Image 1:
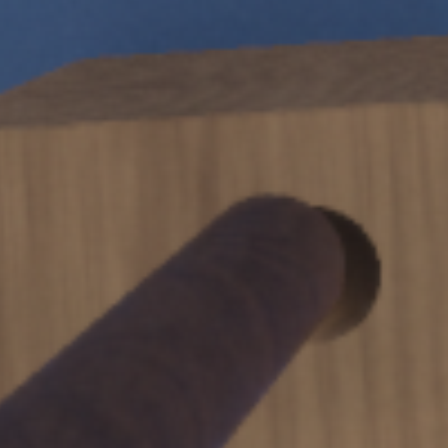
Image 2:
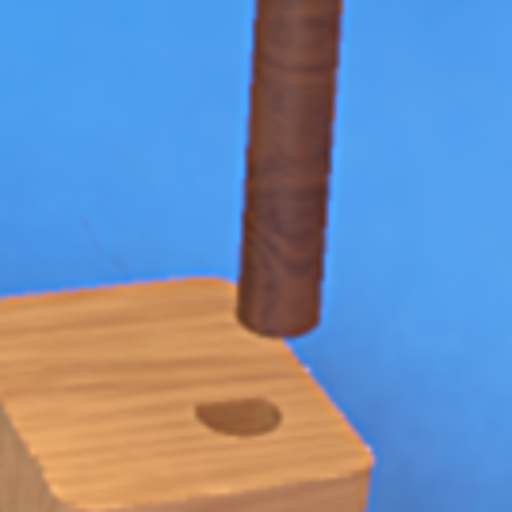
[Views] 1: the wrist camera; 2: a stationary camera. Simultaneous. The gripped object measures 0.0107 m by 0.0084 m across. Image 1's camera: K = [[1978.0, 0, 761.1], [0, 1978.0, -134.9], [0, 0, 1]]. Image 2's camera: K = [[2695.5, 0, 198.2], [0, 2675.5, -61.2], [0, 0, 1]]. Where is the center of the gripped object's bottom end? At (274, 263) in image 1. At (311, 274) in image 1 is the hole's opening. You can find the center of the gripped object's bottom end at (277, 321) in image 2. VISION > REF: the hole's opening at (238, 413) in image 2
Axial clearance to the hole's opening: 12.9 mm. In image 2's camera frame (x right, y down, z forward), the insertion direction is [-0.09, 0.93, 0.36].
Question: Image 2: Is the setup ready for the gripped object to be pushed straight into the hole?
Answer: No. Swing the gripped object's rear end 3 degrees right, pivoting on its tip. Move the gripped object 3.7 mm left and 1.6 mm towards the camera. Then slide it straight in.
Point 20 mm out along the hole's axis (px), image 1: (254, 344)
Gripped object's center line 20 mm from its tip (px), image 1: (193, 348)
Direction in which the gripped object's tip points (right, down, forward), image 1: [0.01, -0.07, 1.00]
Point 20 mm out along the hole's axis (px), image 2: (253, 274)
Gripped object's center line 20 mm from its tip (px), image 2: (287, 176)
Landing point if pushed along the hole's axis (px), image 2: (267, 410)
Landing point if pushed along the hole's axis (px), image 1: (309, 225)
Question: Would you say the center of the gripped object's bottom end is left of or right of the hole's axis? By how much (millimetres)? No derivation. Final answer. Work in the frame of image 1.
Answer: 0.1 mm left
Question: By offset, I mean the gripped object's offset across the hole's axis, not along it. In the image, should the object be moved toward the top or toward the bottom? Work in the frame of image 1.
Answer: Bottom
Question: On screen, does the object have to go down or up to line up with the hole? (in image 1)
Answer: Down
